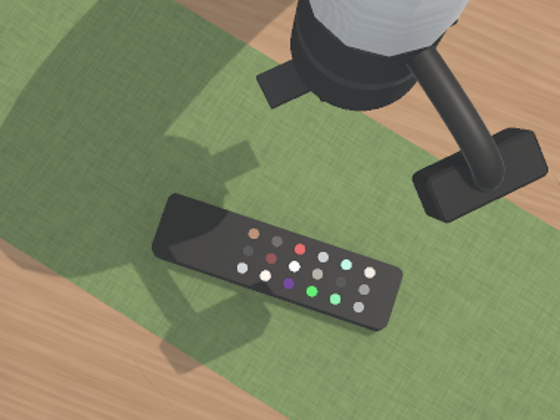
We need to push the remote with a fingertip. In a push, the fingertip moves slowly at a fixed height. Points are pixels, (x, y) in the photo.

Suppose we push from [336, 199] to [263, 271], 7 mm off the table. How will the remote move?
It slides along with almost no turn.
